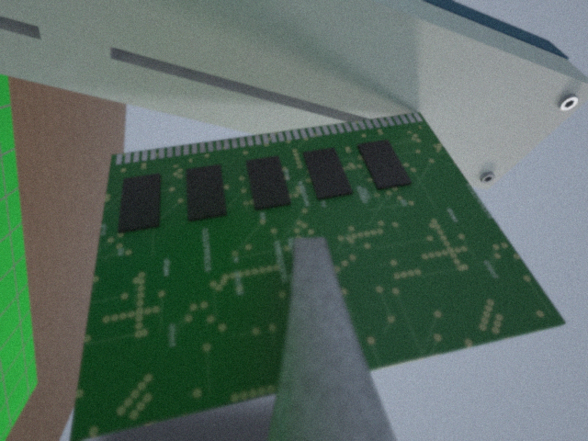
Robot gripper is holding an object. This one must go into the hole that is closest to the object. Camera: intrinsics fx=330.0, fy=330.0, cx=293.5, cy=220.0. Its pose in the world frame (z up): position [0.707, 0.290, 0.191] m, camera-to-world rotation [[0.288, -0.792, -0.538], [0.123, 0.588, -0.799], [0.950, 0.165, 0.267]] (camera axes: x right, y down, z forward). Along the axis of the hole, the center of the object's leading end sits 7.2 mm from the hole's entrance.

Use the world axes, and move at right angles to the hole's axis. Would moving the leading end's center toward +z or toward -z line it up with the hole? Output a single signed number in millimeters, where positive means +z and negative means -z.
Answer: 0.4
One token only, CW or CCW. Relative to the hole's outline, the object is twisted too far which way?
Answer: CCW
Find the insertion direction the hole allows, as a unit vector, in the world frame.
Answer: [0.28, -0.96, 0.00]
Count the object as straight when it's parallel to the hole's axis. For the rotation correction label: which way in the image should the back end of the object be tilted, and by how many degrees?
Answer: Left, 10°
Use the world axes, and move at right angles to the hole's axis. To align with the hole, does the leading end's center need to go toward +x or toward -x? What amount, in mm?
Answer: +x, 5.7 mm
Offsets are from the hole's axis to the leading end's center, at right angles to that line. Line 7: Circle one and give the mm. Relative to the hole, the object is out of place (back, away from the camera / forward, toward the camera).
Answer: Back, away from the camera, 5.5 mm
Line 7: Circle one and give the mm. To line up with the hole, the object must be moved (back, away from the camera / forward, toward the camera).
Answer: Forward, toward the camera, 5.5 mm
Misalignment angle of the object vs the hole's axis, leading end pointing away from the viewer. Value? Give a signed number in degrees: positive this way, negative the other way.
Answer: -3
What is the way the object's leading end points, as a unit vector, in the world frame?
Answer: [0.27, -0.95, -0.18]
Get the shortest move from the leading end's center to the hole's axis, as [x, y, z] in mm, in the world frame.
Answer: [5.7, 1.6, 0.4]
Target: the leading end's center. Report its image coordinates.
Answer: (274, 133)
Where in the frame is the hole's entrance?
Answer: (282, 99)
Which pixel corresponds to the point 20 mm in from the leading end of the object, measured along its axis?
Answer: (290, 190)
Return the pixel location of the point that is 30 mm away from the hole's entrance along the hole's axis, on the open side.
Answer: (284, 180)
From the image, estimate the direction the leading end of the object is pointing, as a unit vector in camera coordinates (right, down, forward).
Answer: [-0.21, -0.80, 0.56]
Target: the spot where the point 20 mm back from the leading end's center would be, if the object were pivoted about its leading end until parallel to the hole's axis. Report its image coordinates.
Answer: (275, 188)
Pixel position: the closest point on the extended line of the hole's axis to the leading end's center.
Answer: (282, 115)
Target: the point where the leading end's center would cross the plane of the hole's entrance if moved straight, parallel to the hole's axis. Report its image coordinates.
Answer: (274, 117)
